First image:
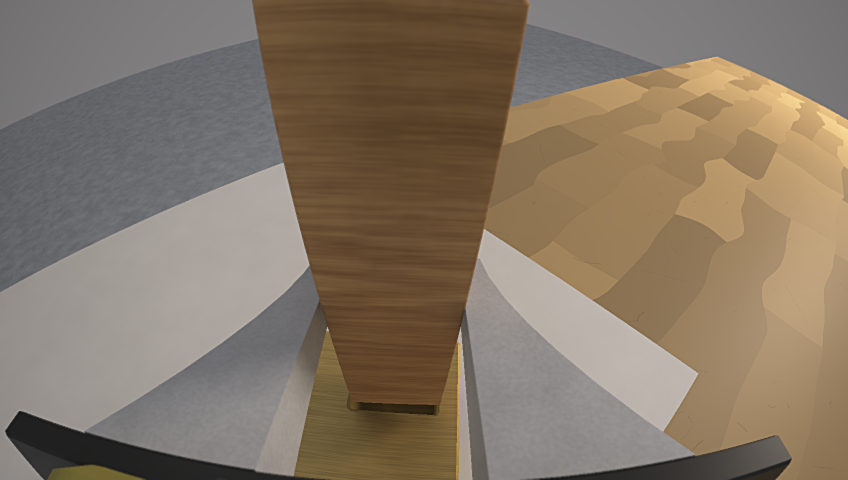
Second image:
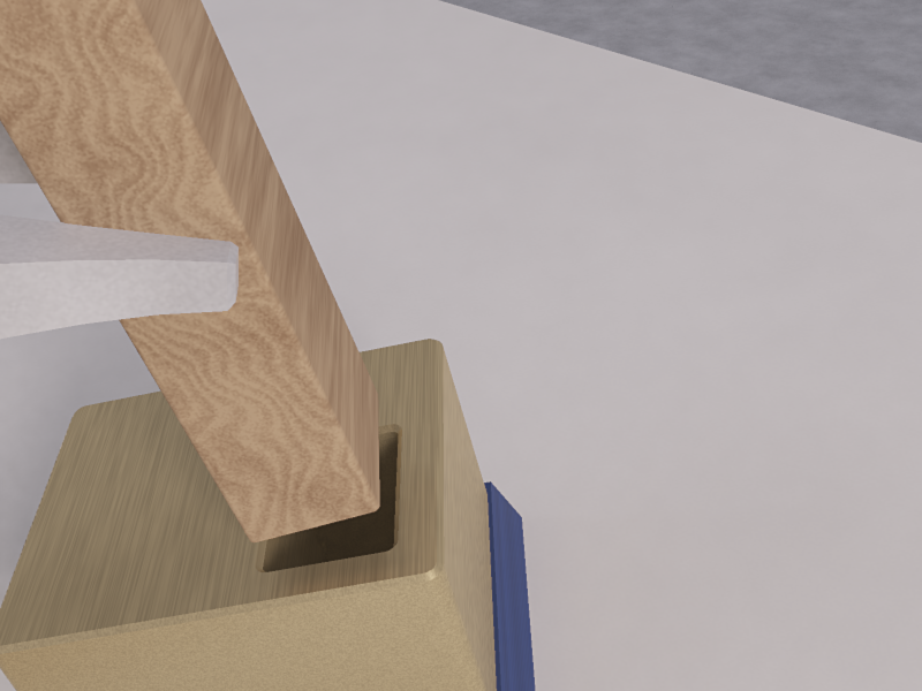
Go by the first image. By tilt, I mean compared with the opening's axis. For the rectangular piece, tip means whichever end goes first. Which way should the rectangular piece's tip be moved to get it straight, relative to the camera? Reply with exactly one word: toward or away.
toward

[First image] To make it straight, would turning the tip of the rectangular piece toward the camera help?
Yes

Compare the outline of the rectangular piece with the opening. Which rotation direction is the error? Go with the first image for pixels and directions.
Counterclockwise

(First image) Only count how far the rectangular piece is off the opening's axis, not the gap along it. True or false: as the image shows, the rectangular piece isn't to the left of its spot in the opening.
True

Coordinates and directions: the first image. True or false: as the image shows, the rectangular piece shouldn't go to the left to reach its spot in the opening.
False

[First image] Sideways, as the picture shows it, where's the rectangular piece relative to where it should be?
Too far right
